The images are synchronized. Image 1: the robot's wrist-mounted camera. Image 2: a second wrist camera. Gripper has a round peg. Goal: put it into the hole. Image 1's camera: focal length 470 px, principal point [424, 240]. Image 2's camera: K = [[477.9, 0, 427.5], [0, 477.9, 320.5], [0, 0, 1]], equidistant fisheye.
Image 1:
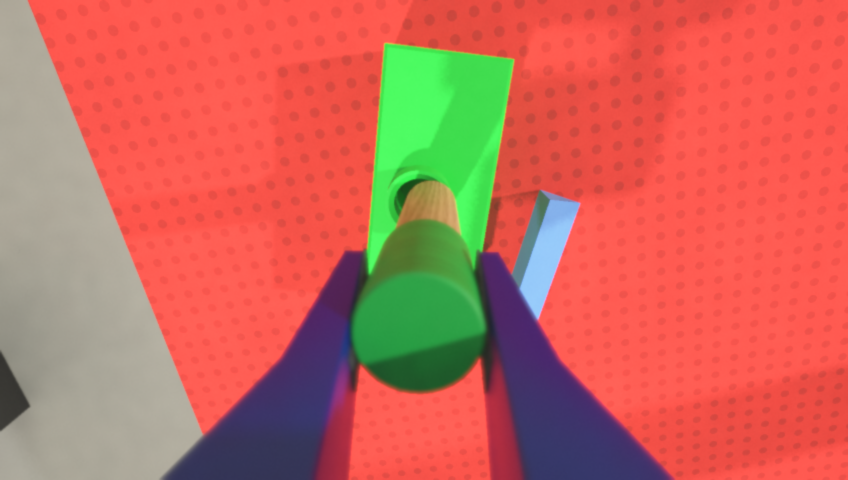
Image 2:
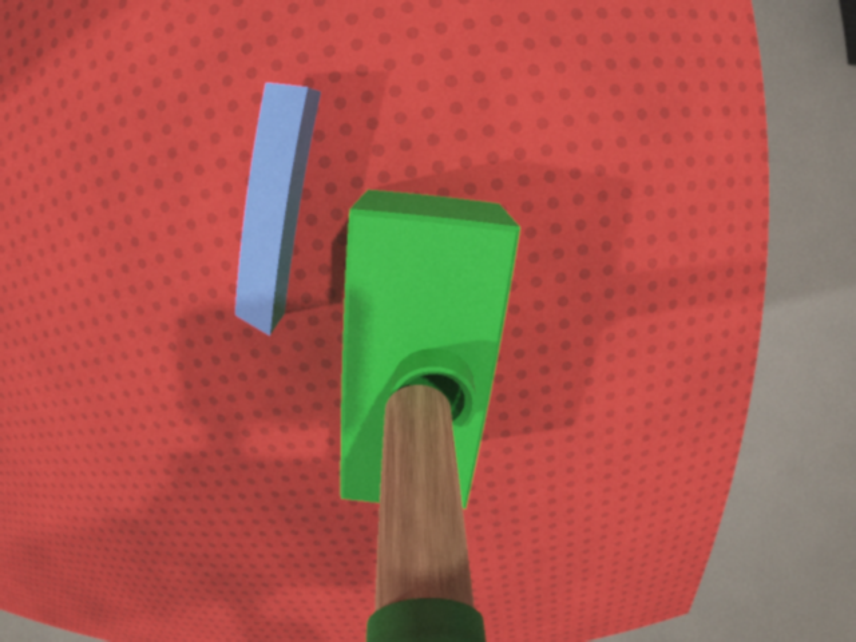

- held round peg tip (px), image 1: [430, 206]
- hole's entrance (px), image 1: [418, 204]
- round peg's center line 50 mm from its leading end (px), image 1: [426, 244]
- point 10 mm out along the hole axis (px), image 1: [418, 211]
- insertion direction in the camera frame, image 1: [0.00, -0.33, 0.95]
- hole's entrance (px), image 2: [433, 405]
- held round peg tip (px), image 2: [417, 412]
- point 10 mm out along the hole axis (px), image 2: [433, 425]
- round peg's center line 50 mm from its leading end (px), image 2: [422, 559]
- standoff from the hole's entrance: 3.1 mm
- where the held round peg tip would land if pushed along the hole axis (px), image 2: [418, 406]
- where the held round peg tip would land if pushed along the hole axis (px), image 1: [430, 203]
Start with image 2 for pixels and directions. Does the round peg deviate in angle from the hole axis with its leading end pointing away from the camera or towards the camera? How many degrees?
towards, 3.3°
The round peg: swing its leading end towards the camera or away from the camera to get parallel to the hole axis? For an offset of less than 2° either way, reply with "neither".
away
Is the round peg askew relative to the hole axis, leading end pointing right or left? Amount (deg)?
left, 2.0°
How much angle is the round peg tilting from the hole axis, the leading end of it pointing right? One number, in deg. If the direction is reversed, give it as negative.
-2.0
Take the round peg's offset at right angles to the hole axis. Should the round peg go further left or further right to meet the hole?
right
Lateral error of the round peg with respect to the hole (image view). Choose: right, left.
Left
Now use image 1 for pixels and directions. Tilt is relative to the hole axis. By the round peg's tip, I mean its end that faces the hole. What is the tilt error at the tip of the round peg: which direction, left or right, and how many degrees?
Right, 1.9°
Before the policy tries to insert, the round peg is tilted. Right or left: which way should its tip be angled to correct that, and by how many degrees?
Left, 1.9 degrees
